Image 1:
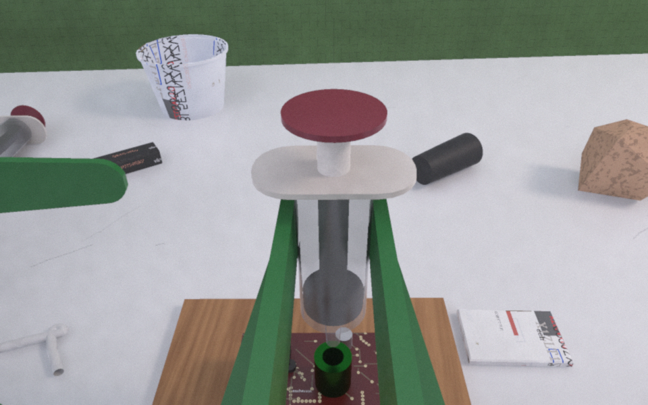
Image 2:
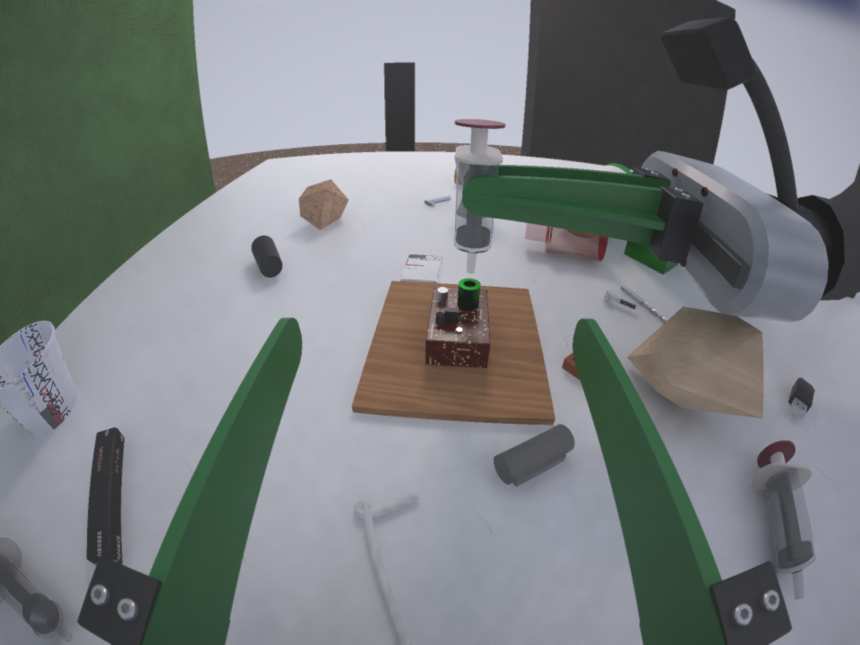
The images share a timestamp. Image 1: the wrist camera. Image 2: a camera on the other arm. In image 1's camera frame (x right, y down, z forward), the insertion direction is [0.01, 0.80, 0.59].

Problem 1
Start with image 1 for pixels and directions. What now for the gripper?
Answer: It's lined up and straight, so push it straight in.
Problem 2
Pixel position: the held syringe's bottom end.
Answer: (333, 341)
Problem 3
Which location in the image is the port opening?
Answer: (333, 356)
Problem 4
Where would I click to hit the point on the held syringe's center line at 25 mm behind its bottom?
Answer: (333, 286)
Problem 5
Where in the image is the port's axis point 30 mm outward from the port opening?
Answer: (333, 293)
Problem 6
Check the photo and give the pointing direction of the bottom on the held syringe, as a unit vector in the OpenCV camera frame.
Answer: [0.01, 0.80, 0.59]
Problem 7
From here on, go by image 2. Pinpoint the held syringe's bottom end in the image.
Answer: (470, 271)
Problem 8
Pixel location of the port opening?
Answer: (469, 283)
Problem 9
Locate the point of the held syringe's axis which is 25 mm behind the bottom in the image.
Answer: (473, 229)
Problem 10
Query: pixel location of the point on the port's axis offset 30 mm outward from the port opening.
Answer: (473, 234)
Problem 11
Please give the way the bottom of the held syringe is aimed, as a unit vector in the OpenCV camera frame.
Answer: [-0.01, 0.80, 0.60]
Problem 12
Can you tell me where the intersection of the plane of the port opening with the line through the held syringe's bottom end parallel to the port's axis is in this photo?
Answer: (469, 283)
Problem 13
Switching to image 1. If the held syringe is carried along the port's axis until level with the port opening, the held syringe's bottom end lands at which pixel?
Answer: (333, 356)
